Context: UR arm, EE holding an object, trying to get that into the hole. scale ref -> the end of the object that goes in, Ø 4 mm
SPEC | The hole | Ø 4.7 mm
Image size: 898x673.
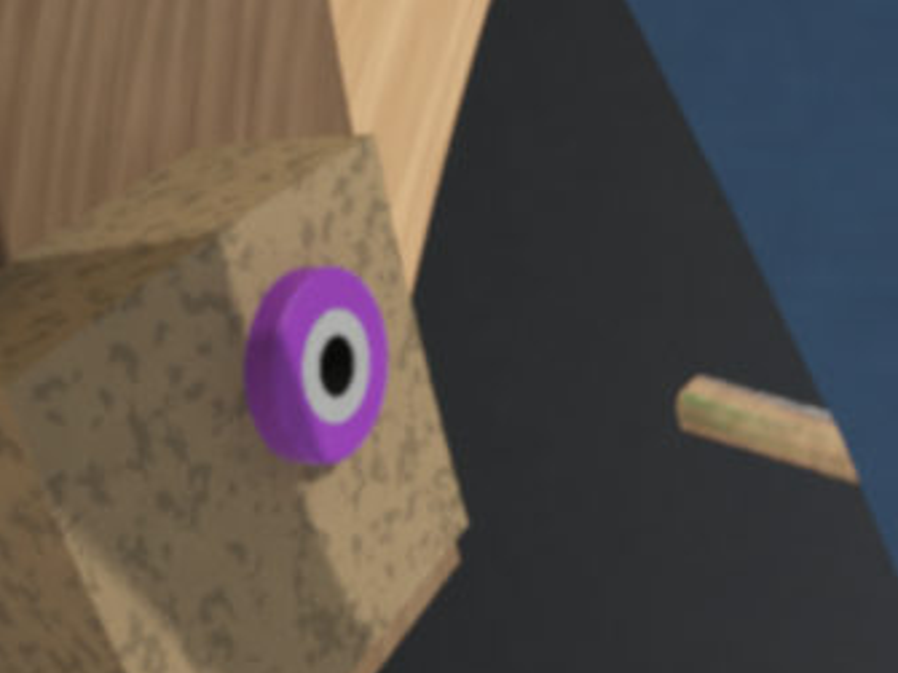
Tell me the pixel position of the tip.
(689, 401)
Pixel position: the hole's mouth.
(336, 366)
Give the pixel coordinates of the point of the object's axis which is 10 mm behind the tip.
(818, 441)
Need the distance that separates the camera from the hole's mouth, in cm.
9.8 cm
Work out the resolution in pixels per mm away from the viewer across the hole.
7.9
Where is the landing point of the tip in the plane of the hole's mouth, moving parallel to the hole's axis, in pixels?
(348, 385)
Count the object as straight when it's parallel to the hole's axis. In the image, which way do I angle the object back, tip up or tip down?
Tip down
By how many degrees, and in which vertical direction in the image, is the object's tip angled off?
11.6° up
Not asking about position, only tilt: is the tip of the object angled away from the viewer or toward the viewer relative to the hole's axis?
away
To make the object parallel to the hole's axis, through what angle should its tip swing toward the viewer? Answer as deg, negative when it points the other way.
11.0
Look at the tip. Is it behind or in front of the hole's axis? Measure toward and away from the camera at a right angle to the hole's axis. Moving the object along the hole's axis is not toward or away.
behind
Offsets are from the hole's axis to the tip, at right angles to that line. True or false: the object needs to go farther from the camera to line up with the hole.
False
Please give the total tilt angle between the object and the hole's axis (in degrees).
15.9 deg
